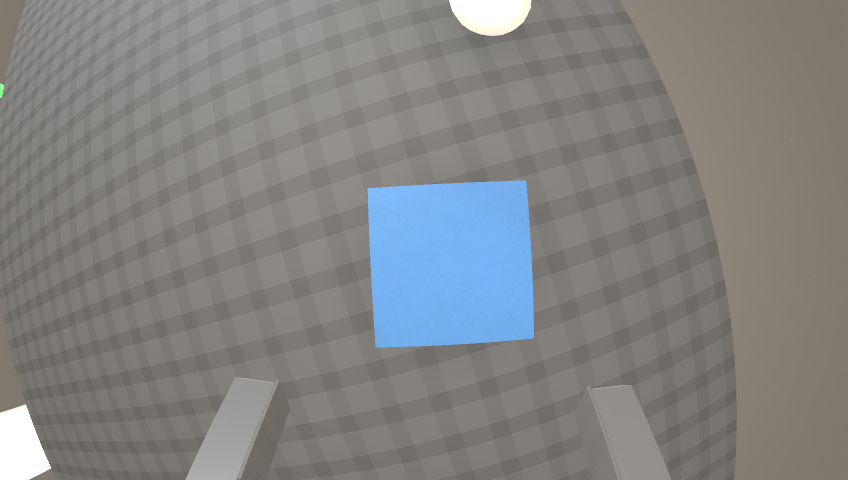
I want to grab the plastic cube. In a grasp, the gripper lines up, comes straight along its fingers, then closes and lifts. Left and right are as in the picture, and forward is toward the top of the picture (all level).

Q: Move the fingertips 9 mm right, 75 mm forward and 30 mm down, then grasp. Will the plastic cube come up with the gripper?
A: No

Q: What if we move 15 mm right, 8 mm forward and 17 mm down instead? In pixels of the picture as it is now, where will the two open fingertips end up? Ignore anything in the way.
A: (346, 359) and (604, 357)

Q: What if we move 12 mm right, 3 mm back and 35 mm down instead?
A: (350, 372) and (575, 372)
